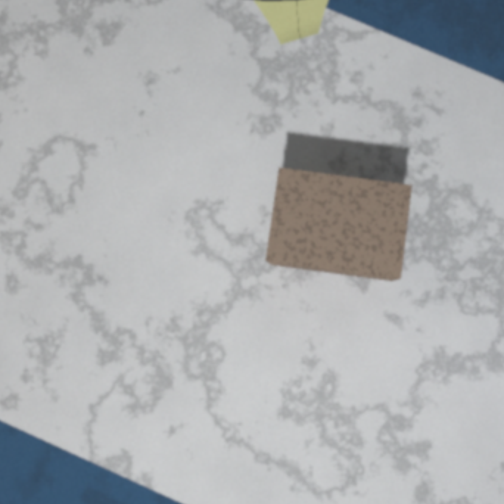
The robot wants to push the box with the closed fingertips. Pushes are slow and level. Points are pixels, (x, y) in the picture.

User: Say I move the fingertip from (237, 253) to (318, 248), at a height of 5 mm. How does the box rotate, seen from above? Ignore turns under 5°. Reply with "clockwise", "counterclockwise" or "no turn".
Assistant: counterclockwise
